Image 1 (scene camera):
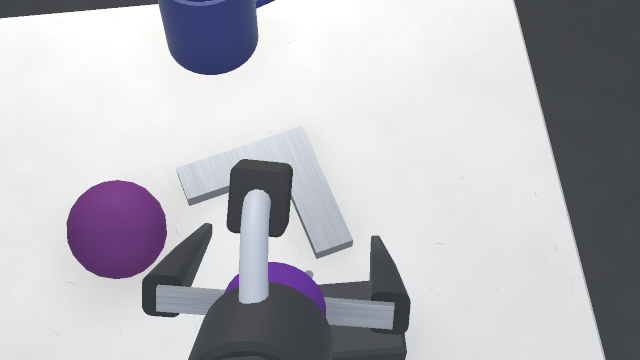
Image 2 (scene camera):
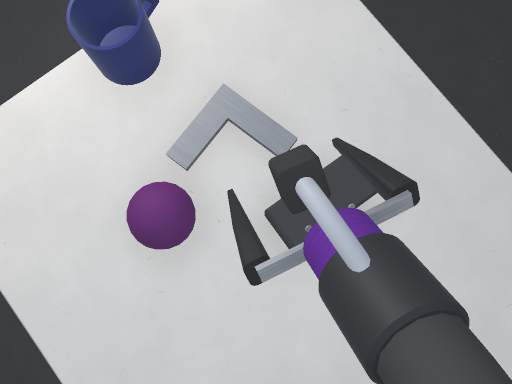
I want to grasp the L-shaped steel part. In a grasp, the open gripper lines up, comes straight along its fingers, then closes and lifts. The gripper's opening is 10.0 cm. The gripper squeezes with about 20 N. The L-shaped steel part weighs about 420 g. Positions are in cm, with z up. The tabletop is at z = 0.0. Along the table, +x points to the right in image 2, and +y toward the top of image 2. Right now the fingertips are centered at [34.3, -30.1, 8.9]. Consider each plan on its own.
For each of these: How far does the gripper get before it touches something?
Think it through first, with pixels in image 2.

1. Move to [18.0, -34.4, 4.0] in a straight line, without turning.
Path of the gripper's tip: [283, 167] to [116, 221]
Height above the table: 8.9 cm to 4.0 cm
After 7.3 cm, a finger hits the ball at [161, 218].
Answer: About 7.3 cm

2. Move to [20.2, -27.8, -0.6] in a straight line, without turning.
Path of the gripper's tip: [283, 167] to [151, 166]
Height above the table: 8.9 cm to -0.6 cm
After 6.3 cm, a finger hits the ball at [180, 195].
Answer: About 6.3 cm
